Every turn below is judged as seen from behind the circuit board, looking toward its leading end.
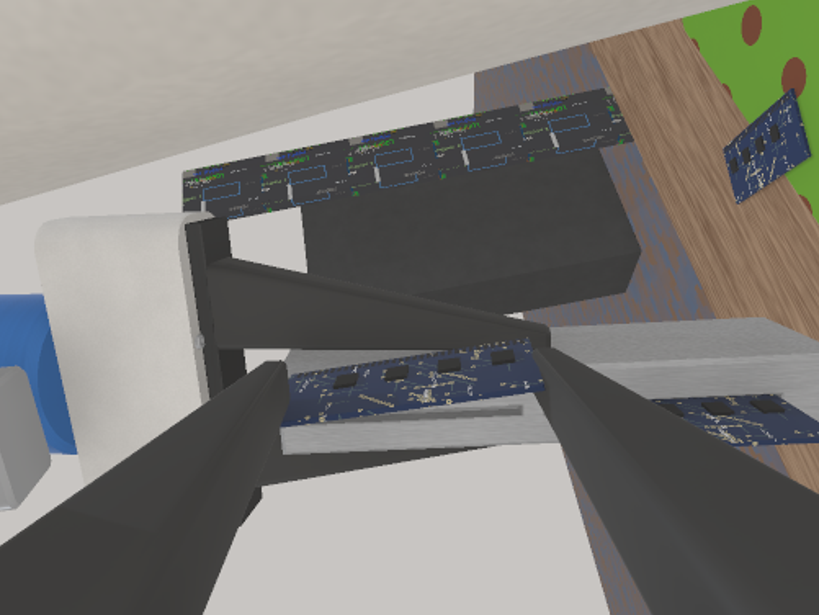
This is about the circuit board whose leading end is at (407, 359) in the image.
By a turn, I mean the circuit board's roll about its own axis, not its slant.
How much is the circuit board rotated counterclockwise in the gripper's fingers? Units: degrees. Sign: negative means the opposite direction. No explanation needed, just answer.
8
